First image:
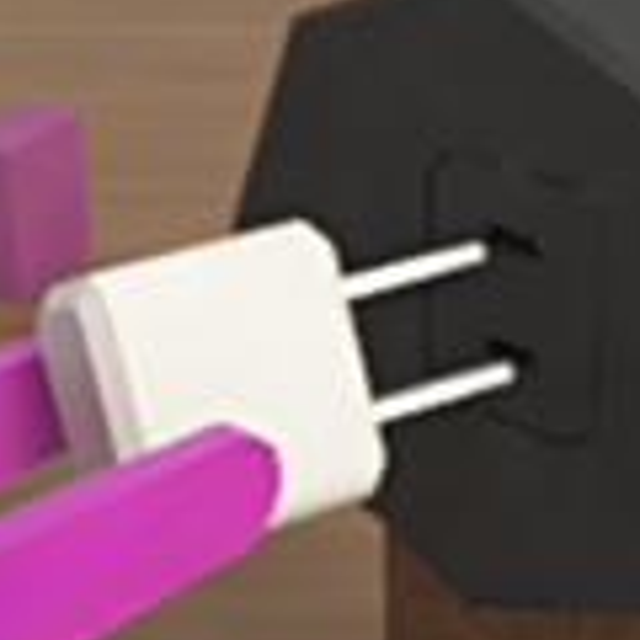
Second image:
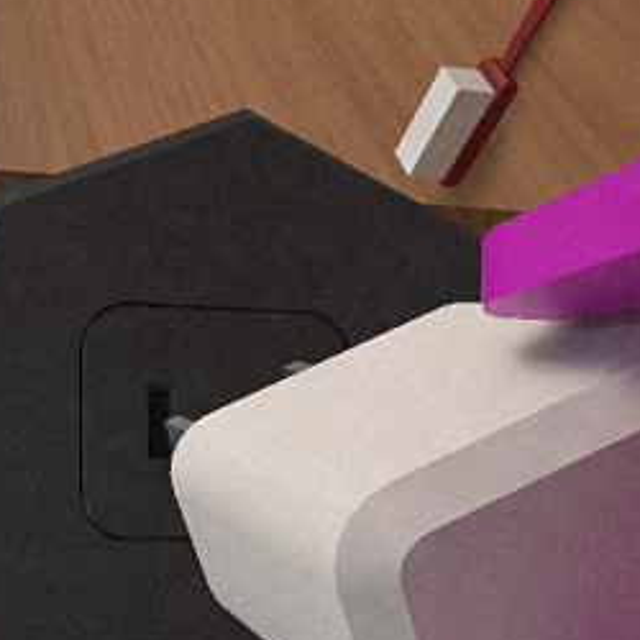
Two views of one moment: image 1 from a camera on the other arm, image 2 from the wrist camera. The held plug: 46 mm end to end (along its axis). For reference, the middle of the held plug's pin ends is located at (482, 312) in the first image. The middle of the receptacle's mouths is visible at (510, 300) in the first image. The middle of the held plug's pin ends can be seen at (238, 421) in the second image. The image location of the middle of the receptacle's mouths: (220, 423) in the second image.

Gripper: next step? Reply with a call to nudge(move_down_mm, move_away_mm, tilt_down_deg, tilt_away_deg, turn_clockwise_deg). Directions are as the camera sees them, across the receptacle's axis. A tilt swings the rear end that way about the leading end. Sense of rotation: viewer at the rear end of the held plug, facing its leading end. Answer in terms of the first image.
nudge(0.1, -0.1, 8, -11, 25)
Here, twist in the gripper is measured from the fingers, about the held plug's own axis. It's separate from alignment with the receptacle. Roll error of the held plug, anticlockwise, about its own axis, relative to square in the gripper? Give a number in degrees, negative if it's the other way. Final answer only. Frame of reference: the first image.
25
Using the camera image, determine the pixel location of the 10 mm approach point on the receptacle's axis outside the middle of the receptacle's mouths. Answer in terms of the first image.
(446, 331)
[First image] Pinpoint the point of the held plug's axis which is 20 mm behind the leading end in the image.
(318, 361)
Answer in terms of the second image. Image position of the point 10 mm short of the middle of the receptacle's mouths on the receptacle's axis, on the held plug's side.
(266, 413)
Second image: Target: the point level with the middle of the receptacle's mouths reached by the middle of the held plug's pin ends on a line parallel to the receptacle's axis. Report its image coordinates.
(220, 425)
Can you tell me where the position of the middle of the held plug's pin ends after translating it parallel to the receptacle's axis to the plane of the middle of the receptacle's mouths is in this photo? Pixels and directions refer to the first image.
(509, 299)
